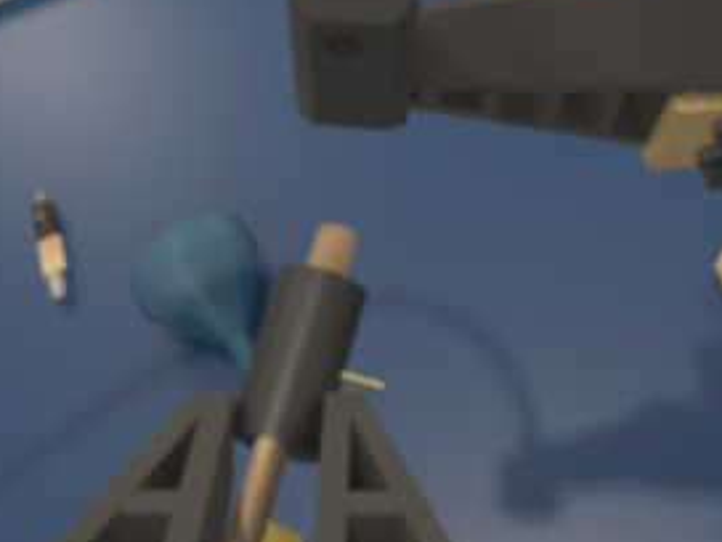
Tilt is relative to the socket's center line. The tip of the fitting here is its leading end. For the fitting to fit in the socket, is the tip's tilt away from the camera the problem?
No
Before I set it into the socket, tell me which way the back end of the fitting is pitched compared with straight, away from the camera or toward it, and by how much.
Away from the camera by 2°
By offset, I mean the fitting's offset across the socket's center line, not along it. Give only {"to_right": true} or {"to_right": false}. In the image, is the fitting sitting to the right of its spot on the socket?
{"to_right": true}
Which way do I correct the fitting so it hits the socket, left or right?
left
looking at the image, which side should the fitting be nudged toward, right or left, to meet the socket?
left
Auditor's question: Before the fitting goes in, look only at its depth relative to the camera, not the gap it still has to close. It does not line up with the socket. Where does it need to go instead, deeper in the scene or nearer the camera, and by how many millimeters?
Nearer the camera, 4 mm
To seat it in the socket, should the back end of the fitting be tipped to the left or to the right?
right
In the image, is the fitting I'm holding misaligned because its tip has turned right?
Yes
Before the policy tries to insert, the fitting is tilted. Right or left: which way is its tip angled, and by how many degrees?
Right, 11 degrees
